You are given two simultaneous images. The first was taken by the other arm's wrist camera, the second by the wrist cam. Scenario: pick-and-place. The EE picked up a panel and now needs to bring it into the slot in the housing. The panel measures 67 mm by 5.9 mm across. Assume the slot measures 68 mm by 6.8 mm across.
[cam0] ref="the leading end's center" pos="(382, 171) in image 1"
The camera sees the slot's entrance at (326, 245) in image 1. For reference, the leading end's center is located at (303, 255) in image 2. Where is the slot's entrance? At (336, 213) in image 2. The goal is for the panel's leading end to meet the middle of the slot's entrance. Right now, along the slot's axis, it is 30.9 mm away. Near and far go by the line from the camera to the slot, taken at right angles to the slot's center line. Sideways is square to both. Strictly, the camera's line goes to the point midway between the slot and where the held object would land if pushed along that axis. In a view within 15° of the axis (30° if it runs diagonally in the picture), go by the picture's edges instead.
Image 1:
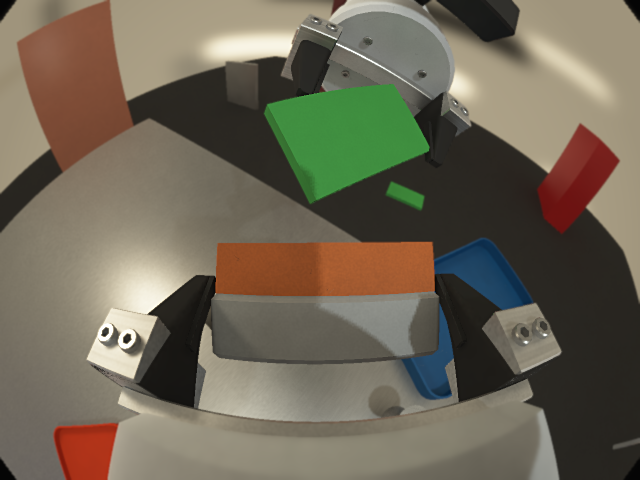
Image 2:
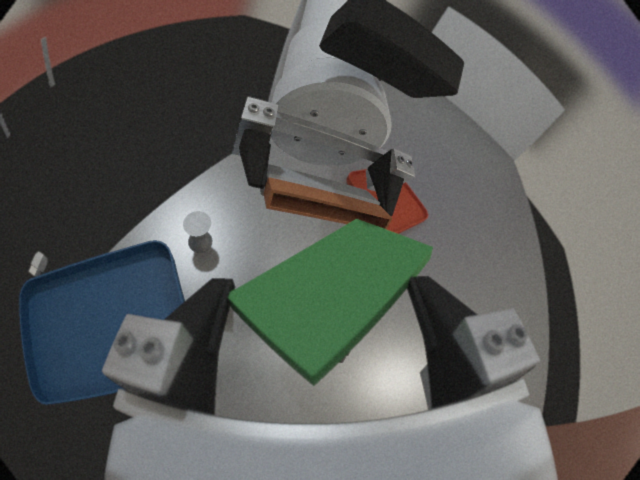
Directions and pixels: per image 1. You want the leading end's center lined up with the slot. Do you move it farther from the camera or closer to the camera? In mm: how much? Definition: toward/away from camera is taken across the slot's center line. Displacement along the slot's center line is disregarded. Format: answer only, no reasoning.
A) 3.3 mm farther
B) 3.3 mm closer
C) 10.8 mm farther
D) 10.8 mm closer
D

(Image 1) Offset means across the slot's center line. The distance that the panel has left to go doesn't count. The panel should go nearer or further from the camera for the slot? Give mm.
Nearer, 10.8 mm.

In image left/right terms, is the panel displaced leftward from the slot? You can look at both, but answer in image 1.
No

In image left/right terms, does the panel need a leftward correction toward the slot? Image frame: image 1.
Yes

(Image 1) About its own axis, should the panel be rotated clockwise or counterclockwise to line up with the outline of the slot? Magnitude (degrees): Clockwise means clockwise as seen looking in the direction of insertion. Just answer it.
20.7 degrees clockwise

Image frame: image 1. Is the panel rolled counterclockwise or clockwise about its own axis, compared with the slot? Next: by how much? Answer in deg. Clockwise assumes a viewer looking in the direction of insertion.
20.7 degrees counterclockwise
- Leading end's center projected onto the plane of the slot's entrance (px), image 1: (388, 247)
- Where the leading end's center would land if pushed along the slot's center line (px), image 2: (289, 216)
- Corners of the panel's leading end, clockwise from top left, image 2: (225, 294), (356, 218), (355, 229), (230, 307)
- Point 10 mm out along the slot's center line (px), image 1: (325, 215)

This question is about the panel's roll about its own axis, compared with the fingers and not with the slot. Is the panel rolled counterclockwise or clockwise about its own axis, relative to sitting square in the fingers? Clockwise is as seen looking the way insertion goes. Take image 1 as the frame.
Counterclockwise
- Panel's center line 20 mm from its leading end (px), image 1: (359, 128)

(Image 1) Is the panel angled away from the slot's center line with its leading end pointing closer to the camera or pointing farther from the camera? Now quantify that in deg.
21.3 degrees farther

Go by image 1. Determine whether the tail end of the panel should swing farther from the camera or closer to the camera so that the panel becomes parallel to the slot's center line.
Farther
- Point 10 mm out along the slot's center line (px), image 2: (343, 223)
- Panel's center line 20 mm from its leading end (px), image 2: (344, 277)

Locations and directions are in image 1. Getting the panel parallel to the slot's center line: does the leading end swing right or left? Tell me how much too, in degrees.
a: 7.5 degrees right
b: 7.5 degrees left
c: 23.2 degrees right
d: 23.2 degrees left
d

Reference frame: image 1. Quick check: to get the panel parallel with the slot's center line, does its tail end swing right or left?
Right
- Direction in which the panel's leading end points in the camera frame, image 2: [-0.73, -0.33, 0.60]

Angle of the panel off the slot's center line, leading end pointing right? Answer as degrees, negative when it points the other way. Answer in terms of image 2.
-30.0

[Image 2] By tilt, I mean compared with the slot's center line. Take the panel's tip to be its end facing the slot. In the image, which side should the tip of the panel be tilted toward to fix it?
Right
